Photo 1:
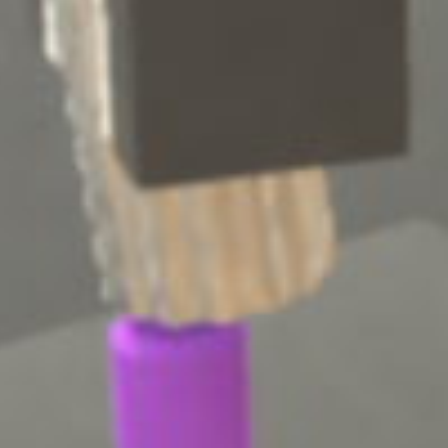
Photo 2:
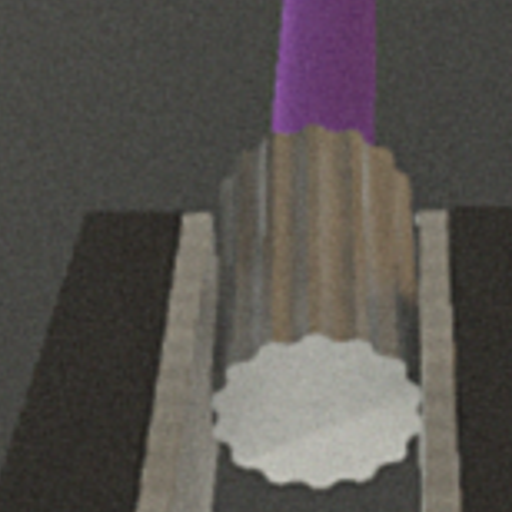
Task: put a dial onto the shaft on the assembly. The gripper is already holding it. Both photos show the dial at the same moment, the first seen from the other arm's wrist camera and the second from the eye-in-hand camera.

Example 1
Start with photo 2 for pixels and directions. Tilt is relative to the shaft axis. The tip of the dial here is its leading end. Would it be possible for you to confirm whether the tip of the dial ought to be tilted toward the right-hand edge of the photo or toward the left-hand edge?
It ought to be tilted toward the right-hand edge.

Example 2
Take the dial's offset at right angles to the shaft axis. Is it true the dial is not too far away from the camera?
Yes

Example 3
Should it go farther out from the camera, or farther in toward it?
Farther out from the camera, 3.1 mm.

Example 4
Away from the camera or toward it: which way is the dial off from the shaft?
toward

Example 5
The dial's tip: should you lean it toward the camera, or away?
away

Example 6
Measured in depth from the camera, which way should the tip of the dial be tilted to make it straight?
Away from the camera

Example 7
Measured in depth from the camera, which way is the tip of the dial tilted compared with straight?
Toward the camera
